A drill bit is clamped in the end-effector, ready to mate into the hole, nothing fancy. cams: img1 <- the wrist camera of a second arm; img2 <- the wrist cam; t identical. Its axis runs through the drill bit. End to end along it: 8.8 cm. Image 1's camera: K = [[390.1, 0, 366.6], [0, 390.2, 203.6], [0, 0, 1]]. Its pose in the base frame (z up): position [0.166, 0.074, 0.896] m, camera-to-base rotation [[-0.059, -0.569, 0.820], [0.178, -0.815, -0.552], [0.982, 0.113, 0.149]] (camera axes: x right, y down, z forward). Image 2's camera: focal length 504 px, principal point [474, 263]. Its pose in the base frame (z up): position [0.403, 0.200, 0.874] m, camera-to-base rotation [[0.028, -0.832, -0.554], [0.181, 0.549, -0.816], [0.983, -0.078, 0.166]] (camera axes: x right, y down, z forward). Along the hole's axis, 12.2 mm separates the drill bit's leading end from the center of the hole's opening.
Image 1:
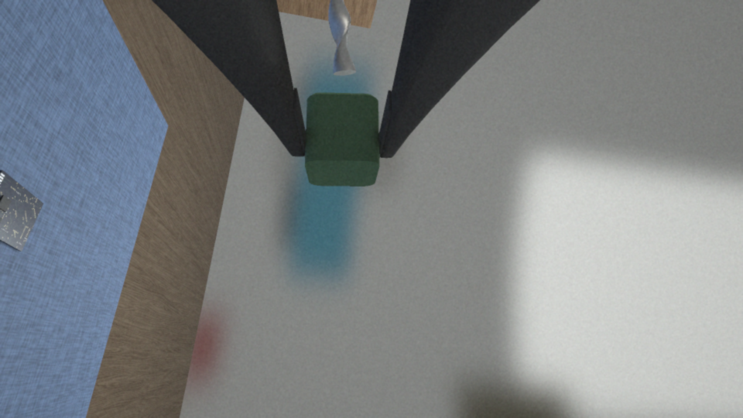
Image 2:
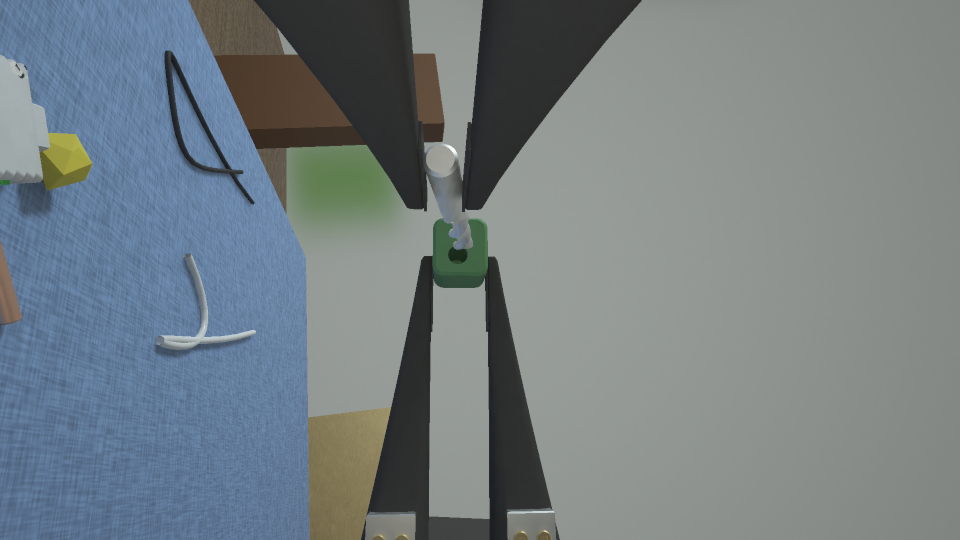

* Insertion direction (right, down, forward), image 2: [-0.06, 0.27, 0.96]
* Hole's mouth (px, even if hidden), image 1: [339, 104]
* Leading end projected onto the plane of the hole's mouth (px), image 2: [461, 253]
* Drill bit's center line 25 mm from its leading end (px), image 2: [458, 229]
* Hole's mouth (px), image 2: [457, 254]
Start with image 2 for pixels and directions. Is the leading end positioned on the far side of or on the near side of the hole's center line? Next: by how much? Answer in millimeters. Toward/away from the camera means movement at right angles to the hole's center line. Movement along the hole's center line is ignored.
1 mm to the far side
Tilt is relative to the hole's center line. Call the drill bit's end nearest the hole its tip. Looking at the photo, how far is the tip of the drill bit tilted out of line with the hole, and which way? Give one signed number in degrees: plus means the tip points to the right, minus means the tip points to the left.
5°
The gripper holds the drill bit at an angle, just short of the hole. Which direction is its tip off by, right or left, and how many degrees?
Right, 5 degrees
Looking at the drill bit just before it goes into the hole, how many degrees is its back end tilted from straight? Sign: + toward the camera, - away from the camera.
+6°
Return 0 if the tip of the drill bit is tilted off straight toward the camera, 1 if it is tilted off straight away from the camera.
1
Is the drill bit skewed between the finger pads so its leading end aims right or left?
Right
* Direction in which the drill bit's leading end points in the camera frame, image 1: [0.10, 0.98, -0.15]
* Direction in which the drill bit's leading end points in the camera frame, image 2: [0.03, 0.17, 0.98]
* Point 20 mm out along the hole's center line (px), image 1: [340, 51]
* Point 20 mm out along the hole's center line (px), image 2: [459, 239]
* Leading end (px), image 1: [344, 72]
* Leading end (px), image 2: [463, 244]
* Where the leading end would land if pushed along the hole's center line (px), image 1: [344, 105]
